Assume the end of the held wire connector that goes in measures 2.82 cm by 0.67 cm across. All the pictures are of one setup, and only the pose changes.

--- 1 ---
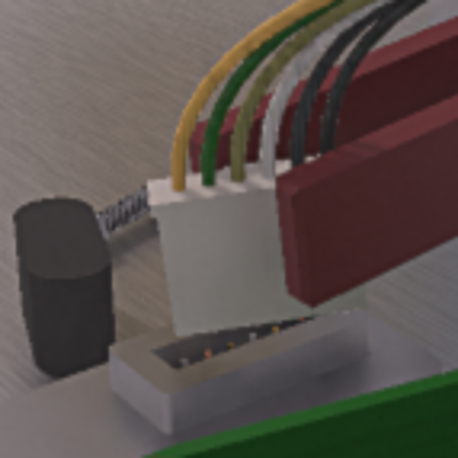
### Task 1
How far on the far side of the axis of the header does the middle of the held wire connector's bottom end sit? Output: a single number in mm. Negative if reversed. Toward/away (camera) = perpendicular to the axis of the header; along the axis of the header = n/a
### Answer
-6
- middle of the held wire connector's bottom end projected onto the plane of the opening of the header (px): [269, 351]

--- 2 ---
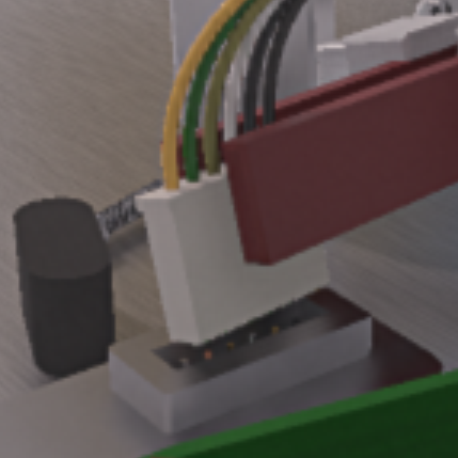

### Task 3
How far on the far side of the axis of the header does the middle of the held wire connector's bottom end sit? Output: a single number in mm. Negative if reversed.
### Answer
1
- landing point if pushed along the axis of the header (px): [252, 326]

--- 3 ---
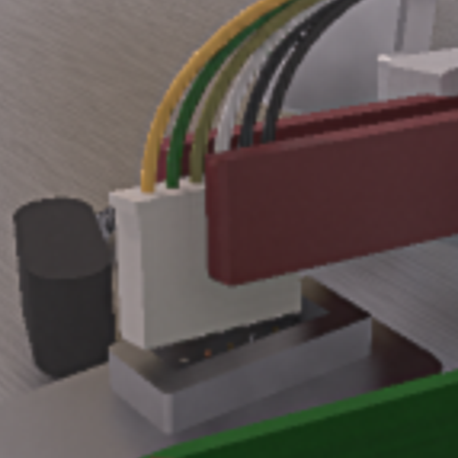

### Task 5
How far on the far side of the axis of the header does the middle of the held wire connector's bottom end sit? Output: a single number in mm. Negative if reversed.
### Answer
-2
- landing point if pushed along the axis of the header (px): [213, 337]

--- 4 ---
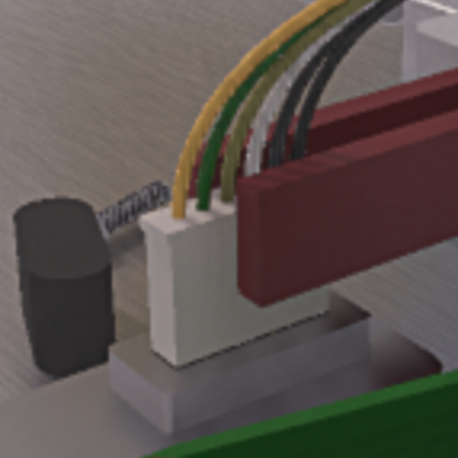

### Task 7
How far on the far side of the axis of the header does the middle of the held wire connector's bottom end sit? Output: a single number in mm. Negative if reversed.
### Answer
0
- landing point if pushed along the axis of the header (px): [241, 331]

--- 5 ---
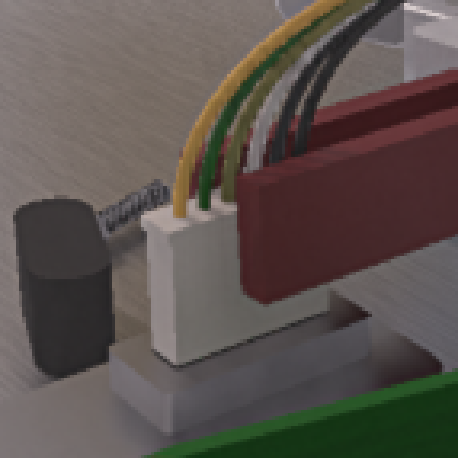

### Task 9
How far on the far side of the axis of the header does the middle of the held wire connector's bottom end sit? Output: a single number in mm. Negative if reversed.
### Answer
0
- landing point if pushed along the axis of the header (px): [241, 331]

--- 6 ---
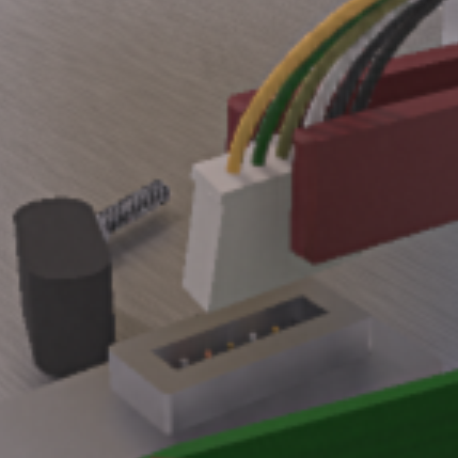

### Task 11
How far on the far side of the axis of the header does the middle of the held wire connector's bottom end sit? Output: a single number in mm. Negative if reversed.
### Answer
0
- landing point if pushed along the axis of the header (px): [273, 329]

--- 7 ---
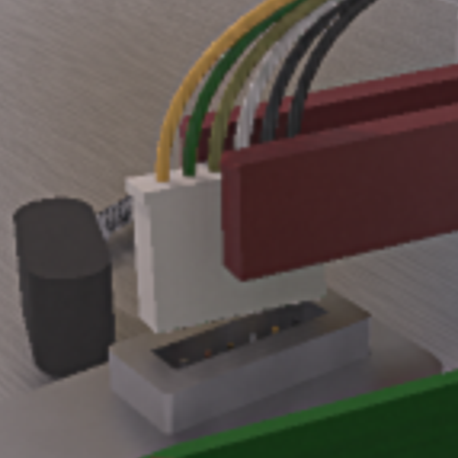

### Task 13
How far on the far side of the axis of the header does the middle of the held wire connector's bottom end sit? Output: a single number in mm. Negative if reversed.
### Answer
2
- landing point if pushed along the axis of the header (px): [234, 325]

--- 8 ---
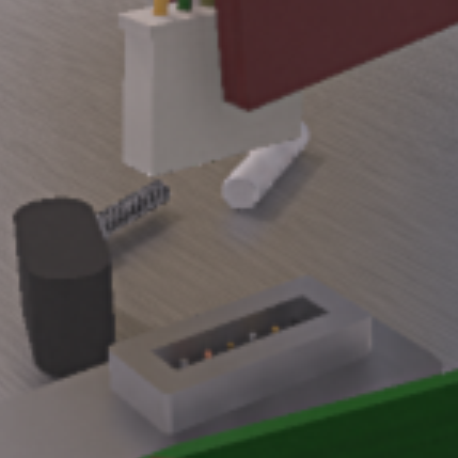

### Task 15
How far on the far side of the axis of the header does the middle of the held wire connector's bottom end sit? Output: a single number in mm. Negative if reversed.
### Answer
5
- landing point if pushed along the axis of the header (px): [218, 314]
